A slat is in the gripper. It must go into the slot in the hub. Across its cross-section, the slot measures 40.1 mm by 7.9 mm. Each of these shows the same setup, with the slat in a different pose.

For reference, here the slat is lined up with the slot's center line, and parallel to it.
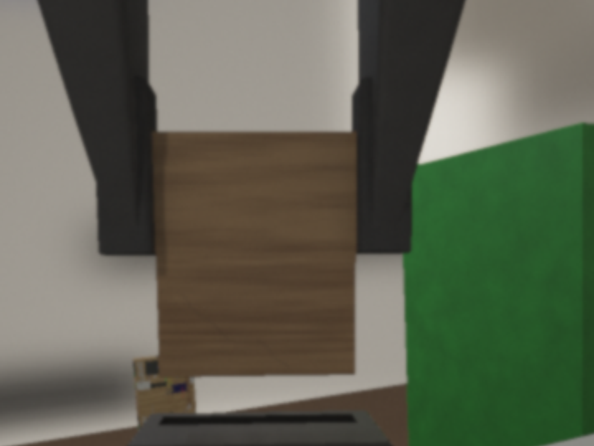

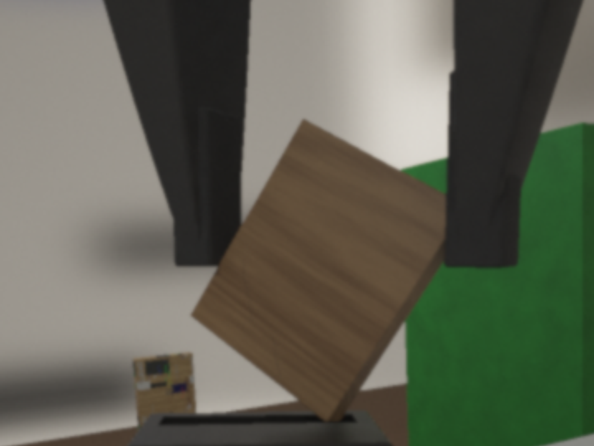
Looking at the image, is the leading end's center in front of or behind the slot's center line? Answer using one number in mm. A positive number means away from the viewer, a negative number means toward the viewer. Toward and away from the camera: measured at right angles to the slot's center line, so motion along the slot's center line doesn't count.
3.2
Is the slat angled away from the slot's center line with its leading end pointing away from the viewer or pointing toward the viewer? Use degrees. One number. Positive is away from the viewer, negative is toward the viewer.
8
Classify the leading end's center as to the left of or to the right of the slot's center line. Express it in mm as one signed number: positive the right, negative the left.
0.9
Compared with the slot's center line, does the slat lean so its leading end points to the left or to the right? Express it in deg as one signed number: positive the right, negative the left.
-31
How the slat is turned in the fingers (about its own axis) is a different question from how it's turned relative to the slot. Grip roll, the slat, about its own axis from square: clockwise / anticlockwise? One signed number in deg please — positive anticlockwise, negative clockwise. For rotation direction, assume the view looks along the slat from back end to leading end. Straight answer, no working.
3
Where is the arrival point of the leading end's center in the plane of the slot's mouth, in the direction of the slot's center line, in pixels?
(262, 415)

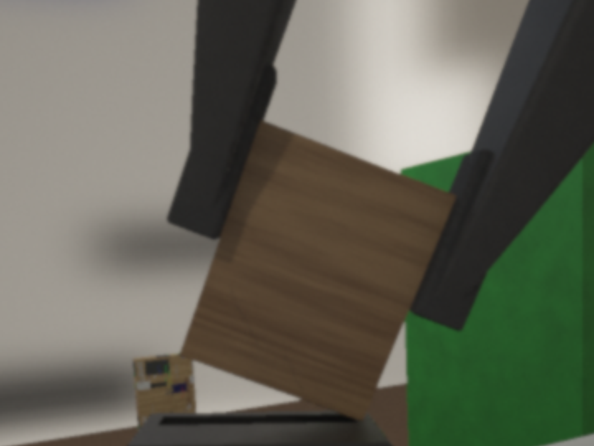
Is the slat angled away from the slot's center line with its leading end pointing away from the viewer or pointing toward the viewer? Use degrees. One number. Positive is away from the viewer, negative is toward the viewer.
6
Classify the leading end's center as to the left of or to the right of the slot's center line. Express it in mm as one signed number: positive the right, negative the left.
2.9
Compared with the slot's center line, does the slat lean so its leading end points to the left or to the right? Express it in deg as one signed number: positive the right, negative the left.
-21
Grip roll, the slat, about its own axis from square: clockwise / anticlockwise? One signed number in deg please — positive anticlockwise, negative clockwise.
0
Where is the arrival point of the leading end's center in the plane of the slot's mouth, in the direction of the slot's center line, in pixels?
(272, 419)

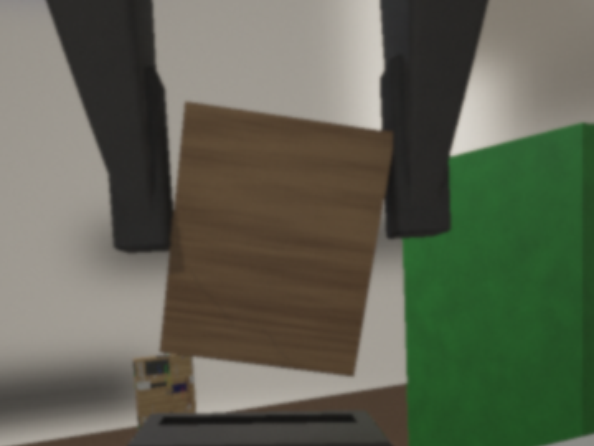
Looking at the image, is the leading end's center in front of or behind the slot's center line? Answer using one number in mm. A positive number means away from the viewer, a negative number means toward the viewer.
-0.1
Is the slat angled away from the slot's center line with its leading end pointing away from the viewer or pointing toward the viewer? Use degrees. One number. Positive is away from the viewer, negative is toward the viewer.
6
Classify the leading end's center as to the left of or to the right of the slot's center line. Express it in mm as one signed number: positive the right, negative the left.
0.0
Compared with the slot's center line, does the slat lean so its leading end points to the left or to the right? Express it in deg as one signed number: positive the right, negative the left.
-8
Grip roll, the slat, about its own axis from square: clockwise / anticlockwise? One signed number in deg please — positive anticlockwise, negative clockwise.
-1
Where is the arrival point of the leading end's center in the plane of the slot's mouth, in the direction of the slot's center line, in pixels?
(258, 419)

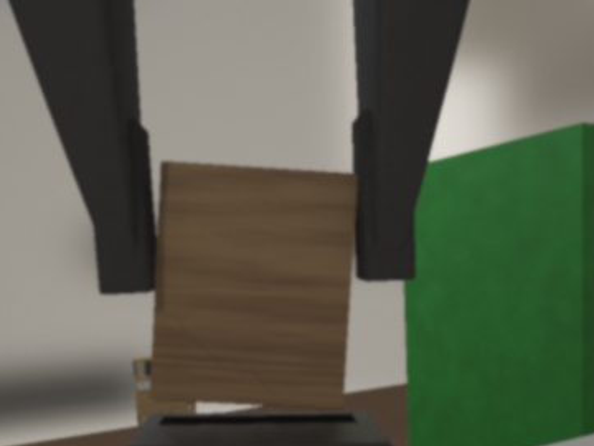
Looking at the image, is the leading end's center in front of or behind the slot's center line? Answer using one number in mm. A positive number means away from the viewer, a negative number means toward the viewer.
1.1
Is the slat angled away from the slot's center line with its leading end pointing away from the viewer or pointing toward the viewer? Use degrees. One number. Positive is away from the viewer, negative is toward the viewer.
-3
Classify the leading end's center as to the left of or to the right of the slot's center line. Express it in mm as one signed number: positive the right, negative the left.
-2.2
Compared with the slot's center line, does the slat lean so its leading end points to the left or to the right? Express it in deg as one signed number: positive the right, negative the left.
-4
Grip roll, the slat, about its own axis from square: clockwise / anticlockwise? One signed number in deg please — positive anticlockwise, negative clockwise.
0
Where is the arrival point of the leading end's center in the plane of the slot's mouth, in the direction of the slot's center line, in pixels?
(247, 418)

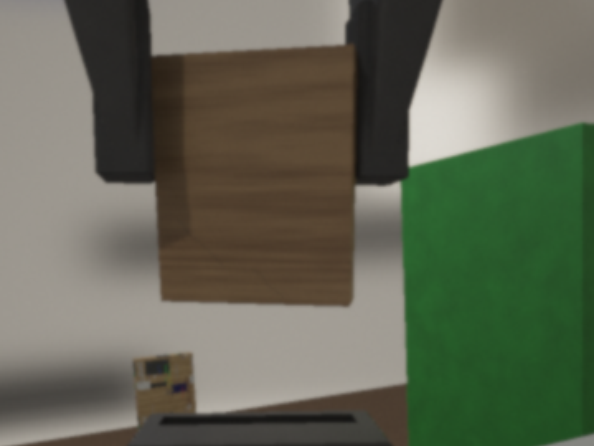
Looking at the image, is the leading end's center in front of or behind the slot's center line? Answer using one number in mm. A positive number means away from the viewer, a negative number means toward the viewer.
2.4
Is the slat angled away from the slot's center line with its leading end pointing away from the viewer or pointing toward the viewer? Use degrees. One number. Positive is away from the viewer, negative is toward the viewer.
7
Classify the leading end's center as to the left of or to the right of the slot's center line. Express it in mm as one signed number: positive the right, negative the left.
-0.1
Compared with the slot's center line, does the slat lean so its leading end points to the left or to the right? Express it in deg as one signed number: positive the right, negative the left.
0
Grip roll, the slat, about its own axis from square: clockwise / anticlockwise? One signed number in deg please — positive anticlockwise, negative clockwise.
-20
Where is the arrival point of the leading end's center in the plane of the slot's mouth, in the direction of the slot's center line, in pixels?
(257, 416)

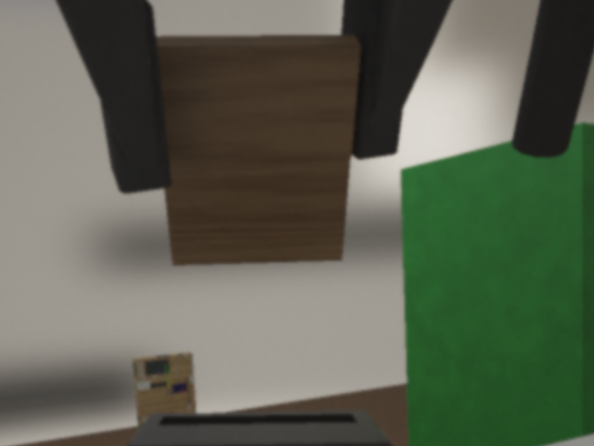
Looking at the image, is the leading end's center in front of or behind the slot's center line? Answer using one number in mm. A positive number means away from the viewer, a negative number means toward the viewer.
22.3
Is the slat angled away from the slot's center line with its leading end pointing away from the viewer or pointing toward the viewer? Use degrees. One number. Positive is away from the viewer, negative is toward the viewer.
34
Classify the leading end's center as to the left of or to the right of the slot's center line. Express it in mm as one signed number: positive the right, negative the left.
0.2
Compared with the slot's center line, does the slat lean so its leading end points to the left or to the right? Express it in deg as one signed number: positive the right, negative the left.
0
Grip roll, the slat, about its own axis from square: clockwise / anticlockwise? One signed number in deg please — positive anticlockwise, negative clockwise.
-15
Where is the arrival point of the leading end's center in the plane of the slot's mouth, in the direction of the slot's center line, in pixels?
(258, 398)

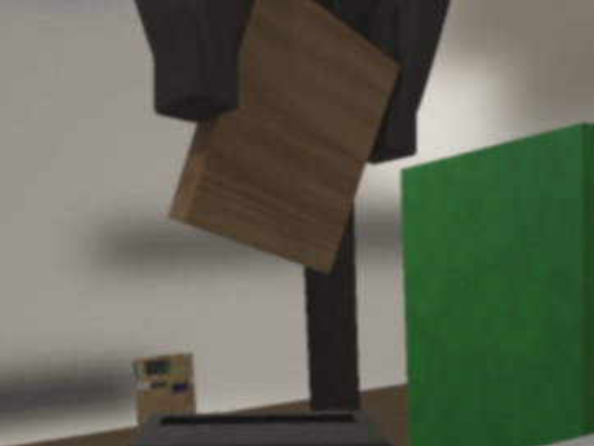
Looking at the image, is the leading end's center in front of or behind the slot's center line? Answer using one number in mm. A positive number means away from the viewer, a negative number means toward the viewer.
5.7
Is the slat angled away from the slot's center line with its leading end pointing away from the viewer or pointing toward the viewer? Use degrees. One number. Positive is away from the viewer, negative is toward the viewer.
1
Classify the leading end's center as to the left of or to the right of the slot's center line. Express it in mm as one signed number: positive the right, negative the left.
-0.4
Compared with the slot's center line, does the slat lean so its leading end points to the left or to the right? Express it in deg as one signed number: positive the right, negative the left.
-19
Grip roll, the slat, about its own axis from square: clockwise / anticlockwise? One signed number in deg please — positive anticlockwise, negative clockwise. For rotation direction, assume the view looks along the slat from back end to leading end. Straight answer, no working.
-4
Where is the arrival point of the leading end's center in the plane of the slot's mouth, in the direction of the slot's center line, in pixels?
(256, 413)
